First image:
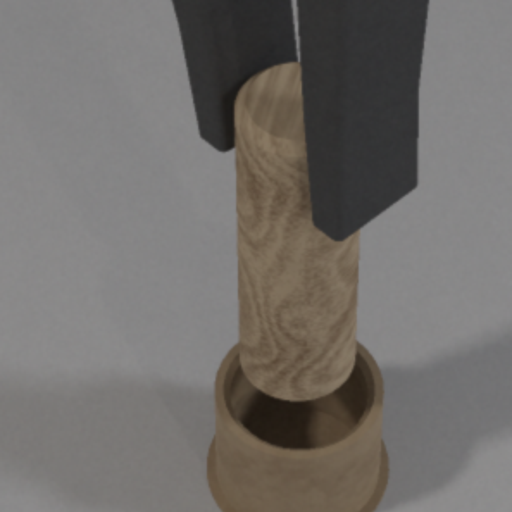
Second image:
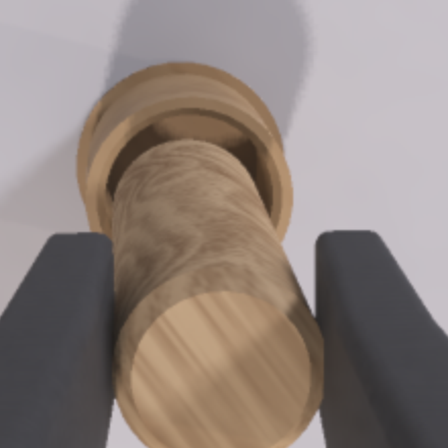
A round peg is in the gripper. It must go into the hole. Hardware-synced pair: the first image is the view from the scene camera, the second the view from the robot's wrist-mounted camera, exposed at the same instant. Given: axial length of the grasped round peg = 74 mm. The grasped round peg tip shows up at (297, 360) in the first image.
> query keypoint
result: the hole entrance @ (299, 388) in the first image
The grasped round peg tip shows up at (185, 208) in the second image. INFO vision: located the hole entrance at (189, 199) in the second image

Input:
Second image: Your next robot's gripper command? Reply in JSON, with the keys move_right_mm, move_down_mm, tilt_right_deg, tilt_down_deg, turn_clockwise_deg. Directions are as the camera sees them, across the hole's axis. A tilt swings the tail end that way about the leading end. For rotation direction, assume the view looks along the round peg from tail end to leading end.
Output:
{"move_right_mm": 1.1, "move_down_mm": 0.4, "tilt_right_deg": 0, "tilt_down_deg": 0, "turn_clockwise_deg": 0}

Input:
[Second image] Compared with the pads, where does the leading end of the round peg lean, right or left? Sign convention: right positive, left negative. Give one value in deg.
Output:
-4
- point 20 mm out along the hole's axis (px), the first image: (300, 326)
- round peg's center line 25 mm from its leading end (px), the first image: (298, 279)
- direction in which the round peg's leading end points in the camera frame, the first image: [-0.01, 0.66, 0.75]
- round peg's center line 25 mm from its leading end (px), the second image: (194, 251)
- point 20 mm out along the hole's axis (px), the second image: (197, 230)
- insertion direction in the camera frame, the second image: [-0.06, -0.19, 0.98]
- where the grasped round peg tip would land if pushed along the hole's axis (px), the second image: (182, 197)
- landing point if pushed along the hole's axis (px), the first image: (296, 383)
